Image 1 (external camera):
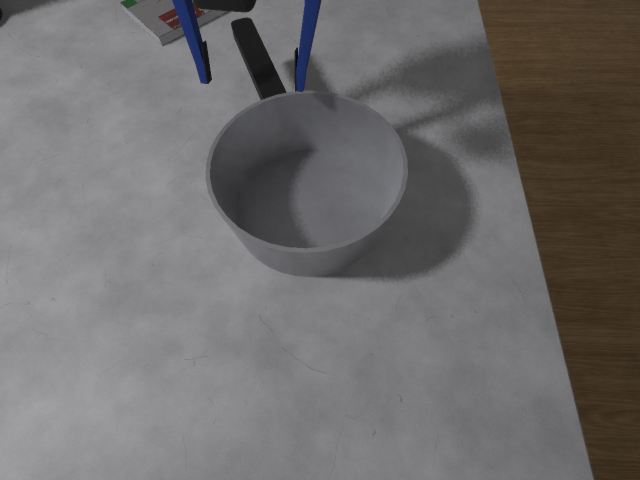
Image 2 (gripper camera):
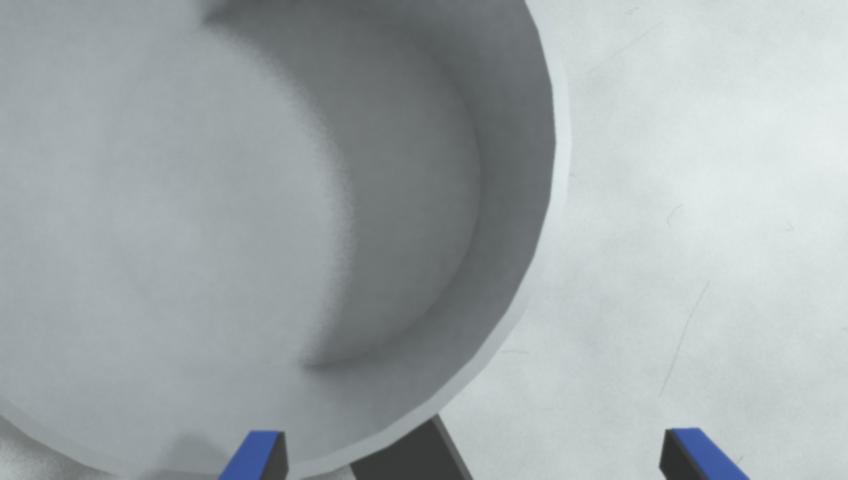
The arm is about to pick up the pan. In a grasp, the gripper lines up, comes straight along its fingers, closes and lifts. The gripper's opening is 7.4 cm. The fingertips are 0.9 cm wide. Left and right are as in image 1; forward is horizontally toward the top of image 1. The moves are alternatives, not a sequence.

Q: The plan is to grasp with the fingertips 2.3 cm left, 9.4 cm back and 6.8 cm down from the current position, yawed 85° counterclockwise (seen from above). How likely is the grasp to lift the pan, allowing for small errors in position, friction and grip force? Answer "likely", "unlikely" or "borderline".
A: unlikely

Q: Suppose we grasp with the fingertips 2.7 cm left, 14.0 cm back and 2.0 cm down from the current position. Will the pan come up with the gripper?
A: No
